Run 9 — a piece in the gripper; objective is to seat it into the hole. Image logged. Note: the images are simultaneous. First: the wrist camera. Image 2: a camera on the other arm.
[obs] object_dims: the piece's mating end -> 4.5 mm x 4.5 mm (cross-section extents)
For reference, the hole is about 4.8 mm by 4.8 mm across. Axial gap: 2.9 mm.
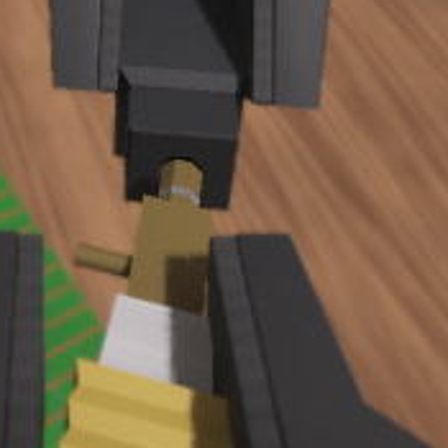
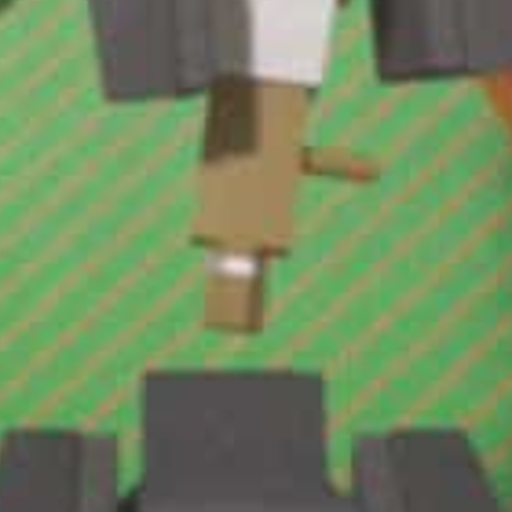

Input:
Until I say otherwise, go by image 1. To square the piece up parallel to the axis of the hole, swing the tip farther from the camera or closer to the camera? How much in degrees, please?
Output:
Closer, 1°
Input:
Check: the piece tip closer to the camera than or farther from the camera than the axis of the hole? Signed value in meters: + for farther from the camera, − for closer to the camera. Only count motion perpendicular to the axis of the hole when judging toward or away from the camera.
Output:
-0.0031
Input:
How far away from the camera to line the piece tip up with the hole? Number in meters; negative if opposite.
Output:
0.0031
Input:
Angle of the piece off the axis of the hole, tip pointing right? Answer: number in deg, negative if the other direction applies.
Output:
8
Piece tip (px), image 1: [181, 173]
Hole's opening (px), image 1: [180, 171]
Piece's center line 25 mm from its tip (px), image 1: [151, 397]
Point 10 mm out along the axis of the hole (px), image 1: [182, 248]
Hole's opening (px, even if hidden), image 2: [228, 373]
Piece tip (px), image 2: [231, 329]
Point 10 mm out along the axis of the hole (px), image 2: [225, 233]
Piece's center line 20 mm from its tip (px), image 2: [260, 62]
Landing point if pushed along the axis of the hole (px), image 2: [232, 371]
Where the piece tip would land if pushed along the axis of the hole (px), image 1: [181, 153]
